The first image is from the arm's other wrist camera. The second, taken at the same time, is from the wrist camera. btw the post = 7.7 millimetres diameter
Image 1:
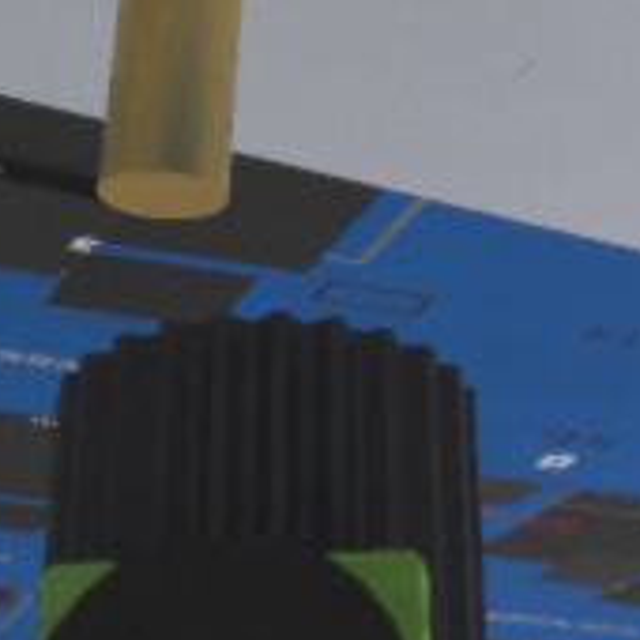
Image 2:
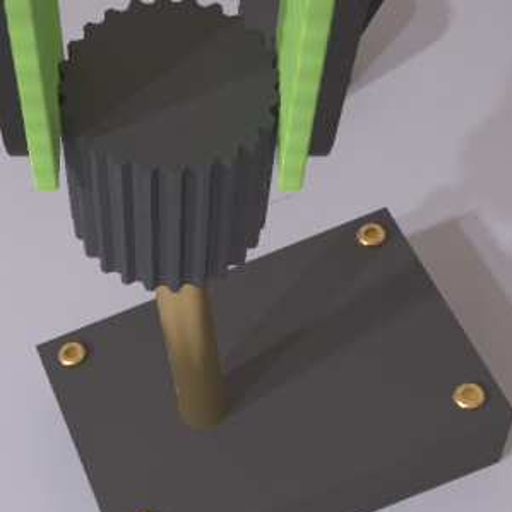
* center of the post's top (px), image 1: (162, 195)
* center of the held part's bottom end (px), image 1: (266, 406)
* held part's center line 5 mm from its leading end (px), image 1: (265, 494)
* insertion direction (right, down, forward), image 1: [0.06, -0.87, 0.50]
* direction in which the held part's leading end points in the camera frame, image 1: [0.01, -0.79, 0.62]
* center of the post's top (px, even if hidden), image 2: (173, 240)
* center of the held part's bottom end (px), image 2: (168, 210)
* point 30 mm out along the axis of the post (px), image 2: (137, 34)
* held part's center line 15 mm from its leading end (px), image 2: (169, 108)
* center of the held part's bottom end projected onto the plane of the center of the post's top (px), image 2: (181, 283)
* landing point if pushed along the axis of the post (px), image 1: (280, 189)
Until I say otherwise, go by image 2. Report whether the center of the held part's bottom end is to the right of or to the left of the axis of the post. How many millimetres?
right, 0.1 mm
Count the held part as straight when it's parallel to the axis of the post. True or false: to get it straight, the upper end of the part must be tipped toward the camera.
False
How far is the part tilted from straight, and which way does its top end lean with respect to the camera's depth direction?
5.0 degrees, top end toward the camera
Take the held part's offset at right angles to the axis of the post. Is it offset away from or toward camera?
Toward
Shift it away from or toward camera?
Away
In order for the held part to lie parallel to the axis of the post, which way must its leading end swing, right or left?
right
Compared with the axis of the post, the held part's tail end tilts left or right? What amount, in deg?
right, 7.2°
